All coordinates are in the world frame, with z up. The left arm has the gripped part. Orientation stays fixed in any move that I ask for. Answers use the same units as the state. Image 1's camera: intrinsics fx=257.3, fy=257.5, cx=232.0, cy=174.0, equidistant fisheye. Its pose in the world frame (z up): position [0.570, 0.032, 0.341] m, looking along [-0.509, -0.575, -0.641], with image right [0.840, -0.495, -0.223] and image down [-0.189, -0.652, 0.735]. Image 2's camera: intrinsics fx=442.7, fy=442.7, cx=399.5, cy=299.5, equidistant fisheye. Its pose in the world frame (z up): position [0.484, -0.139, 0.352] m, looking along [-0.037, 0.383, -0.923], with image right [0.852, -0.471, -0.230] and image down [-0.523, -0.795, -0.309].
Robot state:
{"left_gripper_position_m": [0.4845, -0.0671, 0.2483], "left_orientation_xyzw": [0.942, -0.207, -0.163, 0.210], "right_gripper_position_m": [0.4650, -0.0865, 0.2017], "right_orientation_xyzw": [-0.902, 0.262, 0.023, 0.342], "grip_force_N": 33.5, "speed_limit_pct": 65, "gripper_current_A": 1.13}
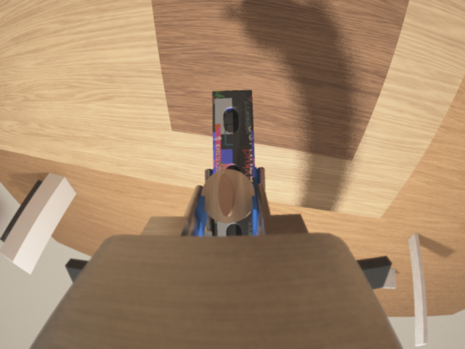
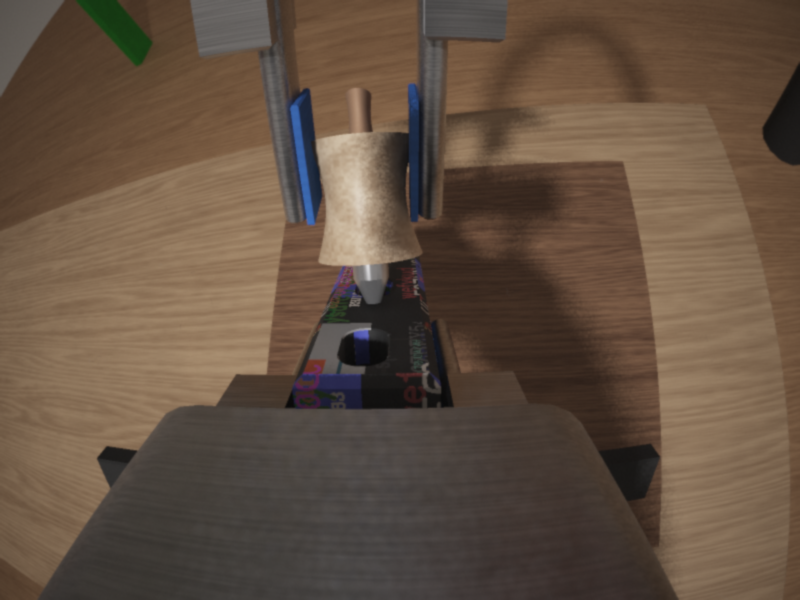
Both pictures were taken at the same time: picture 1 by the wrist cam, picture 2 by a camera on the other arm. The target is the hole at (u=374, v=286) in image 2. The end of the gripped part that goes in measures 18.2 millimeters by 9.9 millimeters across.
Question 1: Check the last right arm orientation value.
[-0.902, 0.262, 0.023, 0.342]
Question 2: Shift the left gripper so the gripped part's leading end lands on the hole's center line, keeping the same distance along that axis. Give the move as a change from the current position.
[0.0016, 0.0107, -0.0120]
